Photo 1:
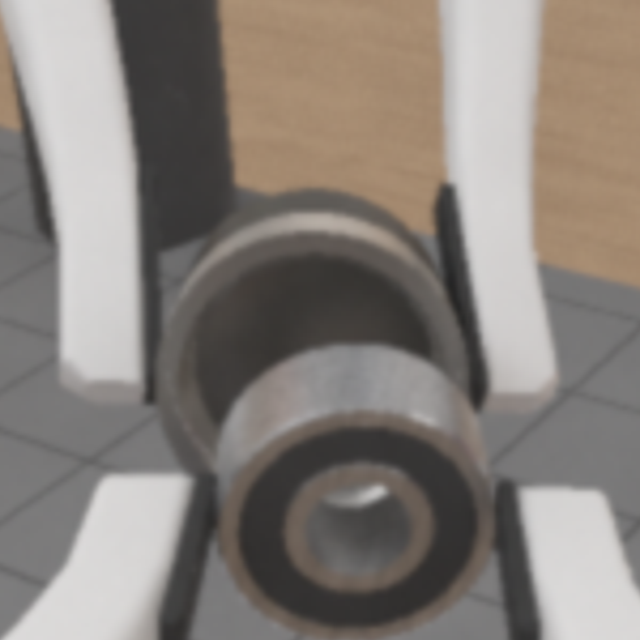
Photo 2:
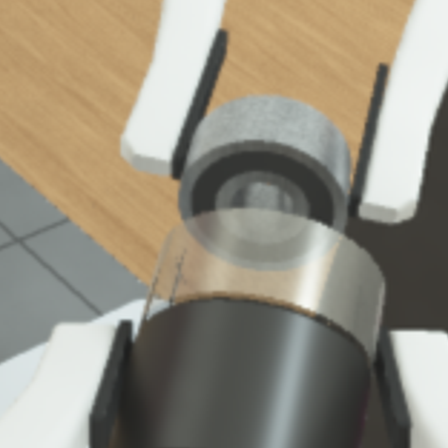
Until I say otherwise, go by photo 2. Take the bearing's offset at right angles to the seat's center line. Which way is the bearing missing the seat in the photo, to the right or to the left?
It's missing it to the left.
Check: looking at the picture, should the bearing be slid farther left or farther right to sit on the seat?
Farther right
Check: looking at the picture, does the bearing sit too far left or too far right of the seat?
Too far left
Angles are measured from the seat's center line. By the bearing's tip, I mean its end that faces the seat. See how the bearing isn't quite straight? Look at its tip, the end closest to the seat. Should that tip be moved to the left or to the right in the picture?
Left
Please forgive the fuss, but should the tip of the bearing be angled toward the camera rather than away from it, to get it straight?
No
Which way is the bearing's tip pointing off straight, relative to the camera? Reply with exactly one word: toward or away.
toward
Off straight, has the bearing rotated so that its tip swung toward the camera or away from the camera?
Toward the camera
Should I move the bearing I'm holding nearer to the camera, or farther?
I should move it nearer.
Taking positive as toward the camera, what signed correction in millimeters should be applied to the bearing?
+4.0 mm
